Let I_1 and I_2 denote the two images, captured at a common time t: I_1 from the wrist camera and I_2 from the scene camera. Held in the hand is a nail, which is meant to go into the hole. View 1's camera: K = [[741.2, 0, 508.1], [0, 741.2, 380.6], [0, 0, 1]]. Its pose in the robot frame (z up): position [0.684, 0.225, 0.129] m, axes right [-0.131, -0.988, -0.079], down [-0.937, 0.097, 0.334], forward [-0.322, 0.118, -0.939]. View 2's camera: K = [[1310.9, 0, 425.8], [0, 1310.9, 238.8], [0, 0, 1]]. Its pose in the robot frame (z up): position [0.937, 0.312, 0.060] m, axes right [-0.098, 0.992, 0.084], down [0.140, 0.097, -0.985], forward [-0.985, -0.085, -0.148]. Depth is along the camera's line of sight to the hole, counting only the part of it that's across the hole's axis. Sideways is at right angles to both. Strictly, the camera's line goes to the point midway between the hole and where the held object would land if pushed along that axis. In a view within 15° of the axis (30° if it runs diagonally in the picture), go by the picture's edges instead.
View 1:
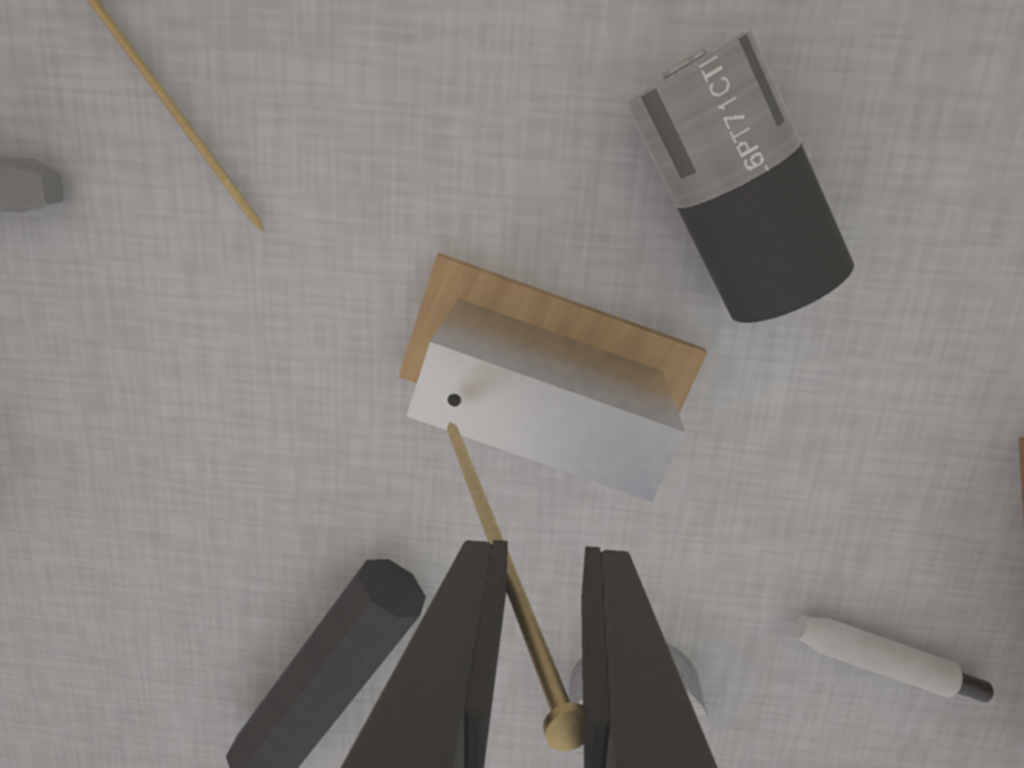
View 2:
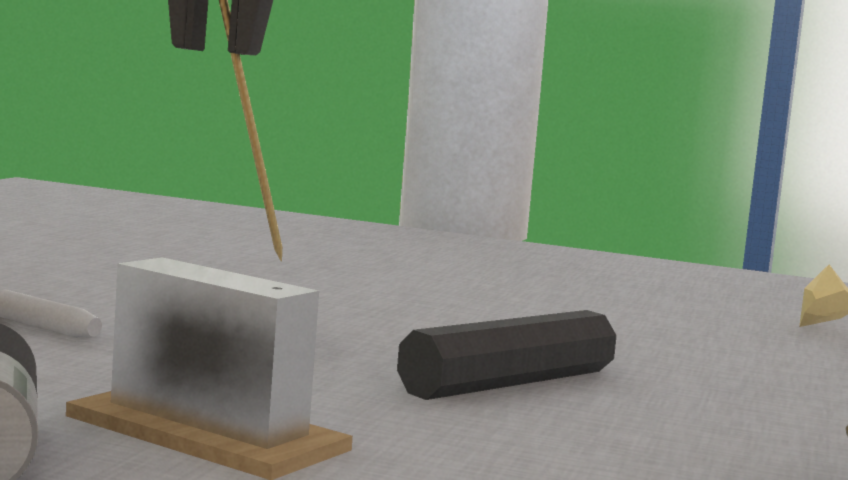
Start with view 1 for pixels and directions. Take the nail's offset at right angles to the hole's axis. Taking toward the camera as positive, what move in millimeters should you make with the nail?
1.9 mm
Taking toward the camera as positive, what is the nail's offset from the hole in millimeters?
-1.9 mm
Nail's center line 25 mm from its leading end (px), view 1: (473, 484)
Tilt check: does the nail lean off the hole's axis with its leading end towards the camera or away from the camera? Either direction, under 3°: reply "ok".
Away
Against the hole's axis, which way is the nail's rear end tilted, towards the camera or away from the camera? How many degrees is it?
7° towards
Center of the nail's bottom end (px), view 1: (449, 422)
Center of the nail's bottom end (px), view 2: (281, 261)
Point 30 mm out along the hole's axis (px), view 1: (424, 471)
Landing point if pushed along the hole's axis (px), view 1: (454, 410)
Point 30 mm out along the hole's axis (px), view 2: (285, 162)
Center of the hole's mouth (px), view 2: (277, 288)
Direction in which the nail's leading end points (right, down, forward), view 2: [0.21, 0.97, 0.09]
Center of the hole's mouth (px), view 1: (454, 400)
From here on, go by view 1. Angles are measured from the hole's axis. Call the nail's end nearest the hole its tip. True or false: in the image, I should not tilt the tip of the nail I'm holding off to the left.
True
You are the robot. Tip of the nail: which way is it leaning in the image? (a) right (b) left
b
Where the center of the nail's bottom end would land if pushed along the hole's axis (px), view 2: (279, 286)
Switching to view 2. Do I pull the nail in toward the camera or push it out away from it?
Pull it in toward the camera, 2.0 mm.
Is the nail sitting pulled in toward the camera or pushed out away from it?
Pushed out away from the camera, 2.0 mm.
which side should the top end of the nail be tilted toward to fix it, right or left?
right
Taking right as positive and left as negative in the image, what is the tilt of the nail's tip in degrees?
16°
